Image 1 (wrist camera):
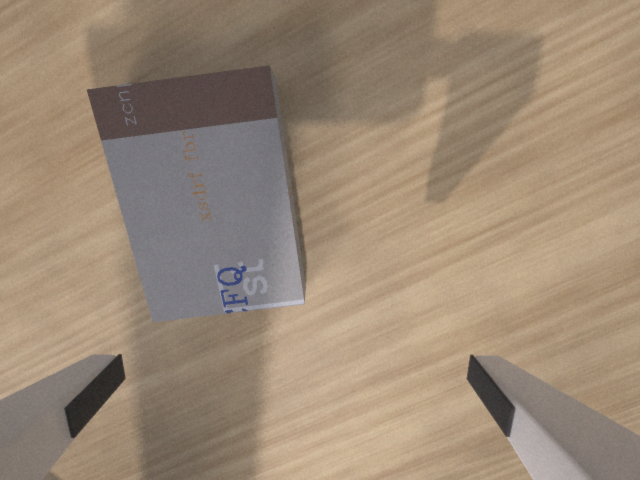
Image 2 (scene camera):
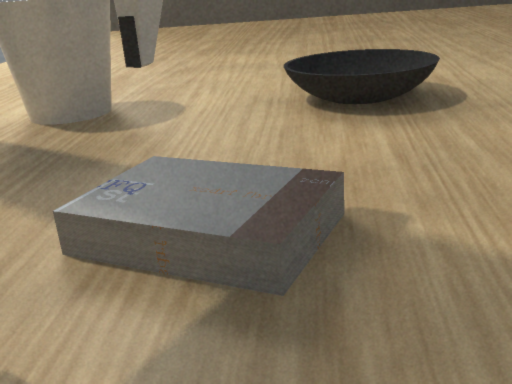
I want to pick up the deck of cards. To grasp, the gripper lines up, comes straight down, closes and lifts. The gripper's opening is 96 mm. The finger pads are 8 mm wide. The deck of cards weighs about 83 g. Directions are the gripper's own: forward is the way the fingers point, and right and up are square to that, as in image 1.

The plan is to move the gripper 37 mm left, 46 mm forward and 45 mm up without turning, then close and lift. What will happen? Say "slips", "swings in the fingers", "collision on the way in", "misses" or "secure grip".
secure grip

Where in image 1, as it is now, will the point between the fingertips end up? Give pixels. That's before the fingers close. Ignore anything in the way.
[207, 188]

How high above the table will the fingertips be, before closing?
15 mm
